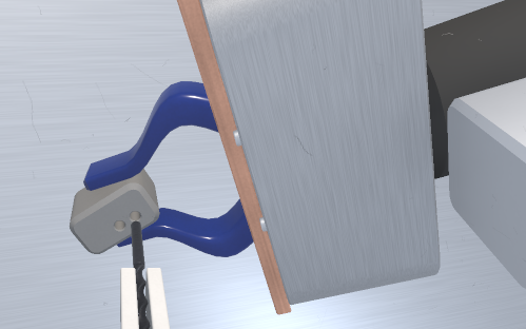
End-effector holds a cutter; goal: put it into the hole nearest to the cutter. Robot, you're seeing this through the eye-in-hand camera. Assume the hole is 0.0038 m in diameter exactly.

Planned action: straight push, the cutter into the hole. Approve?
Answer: Yes. It's lined up and straight, so guide it straight in.
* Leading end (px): [135, 225]
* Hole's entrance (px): [135, 216]
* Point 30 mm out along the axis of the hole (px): [138, 261]
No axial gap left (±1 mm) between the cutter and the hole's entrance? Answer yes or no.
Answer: No
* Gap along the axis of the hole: 6.6 mm
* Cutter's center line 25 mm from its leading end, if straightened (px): [138, 264]
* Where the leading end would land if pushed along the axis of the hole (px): [135, 216]
